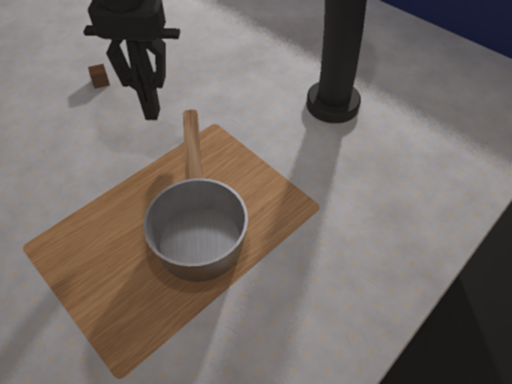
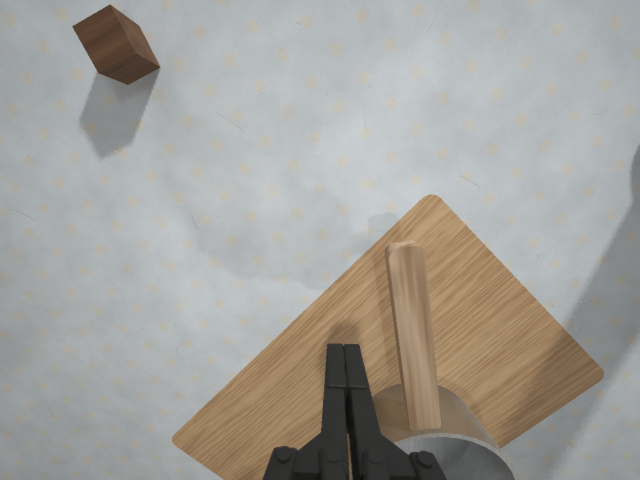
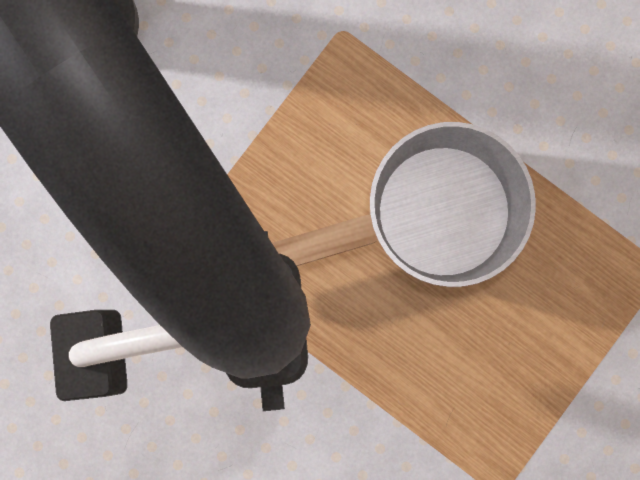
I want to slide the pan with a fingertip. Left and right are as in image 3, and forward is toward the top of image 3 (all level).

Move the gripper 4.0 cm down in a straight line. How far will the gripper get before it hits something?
All the way
